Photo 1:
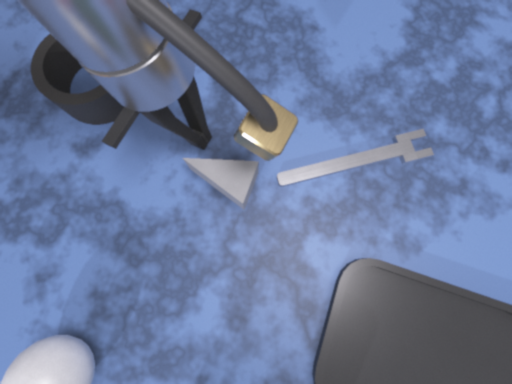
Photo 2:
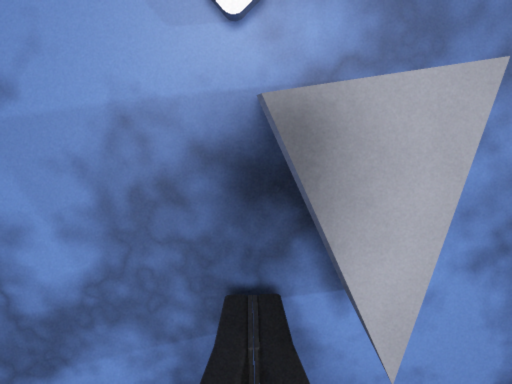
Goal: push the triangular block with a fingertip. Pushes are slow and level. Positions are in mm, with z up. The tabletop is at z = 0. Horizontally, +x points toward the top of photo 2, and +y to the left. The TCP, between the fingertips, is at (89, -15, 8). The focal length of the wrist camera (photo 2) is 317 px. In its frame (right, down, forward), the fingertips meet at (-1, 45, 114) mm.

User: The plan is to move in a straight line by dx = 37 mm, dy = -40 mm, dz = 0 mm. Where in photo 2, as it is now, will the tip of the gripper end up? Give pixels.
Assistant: (372, 217)

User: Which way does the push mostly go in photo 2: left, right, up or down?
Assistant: right

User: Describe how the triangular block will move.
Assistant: It slides, and turns counterclockwise by about 45° (seen from above).
